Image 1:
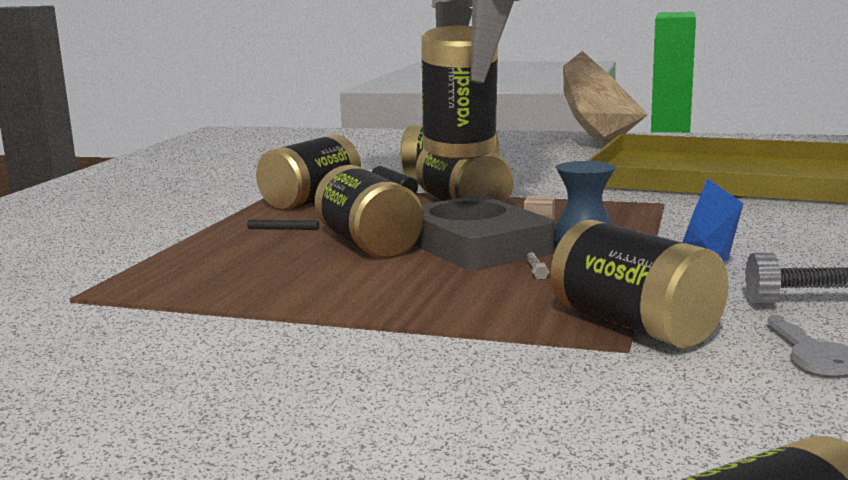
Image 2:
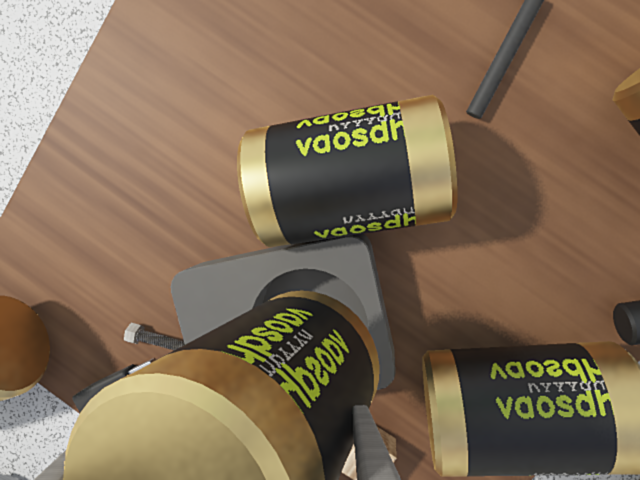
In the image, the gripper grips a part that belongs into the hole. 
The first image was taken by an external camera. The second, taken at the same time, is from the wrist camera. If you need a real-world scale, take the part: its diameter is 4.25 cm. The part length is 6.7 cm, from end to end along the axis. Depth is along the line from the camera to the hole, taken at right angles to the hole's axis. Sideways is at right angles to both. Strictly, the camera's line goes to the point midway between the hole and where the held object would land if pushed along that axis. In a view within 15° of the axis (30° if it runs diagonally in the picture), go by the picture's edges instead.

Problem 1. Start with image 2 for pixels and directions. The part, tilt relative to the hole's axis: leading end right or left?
Right

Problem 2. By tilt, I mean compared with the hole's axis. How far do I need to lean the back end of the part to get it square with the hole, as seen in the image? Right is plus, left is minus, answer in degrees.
9°

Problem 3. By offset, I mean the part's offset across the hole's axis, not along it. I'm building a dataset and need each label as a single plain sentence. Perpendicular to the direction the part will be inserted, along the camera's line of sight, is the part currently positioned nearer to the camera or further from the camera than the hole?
It is positioned nearer to the camera.

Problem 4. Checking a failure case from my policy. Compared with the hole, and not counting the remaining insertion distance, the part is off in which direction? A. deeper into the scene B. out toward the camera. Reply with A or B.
B

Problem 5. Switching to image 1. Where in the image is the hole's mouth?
(467, 210)

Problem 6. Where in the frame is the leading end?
(459, 148)

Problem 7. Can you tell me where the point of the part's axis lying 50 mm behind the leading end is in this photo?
(459, 63)

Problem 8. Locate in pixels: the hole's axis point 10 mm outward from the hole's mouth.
(467, 193)

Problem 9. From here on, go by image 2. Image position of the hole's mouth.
(308, 327)

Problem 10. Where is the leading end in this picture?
(309, 360)

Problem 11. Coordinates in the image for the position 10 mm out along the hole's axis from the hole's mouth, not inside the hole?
(303, 336)

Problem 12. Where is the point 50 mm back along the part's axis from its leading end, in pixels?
(222, 453)

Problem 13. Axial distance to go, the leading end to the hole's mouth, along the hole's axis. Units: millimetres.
36 mm

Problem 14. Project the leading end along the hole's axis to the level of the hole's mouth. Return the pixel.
(325, 322)

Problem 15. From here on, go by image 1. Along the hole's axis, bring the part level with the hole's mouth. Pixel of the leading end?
(460, 208)
